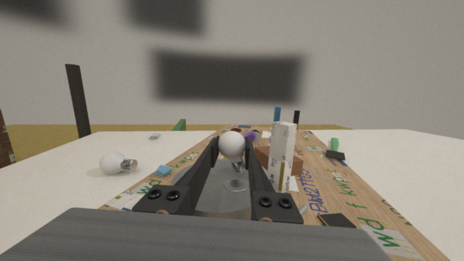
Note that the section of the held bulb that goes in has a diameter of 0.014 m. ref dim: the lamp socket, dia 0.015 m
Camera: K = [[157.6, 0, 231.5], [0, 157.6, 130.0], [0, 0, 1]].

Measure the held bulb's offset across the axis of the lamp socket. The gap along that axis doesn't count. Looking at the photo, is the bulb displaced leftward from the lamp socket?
No
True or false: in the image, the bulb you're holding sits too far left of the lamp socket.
False
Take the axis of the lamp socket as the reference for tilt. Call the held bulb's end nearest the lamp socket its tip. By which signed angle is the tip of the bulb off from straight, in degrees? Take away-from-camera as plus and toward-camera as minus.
+7°
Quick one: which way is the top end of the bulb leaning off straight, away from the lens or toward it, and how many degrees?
Toward the lens, 7°
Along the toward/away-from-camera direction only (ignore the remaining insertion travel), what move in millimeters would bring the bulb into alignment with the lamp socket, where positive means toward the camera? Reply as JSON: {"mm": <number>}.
{"mm": 11.8}
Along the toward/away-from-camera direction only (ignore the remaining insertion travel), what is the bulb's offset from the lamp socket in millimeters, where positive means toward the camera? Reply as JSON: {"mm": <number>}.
{"mm": -11.8}
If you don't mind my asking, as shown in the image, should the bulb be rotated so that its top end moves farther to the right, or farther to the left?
Its top end should move 18° farther to the right.
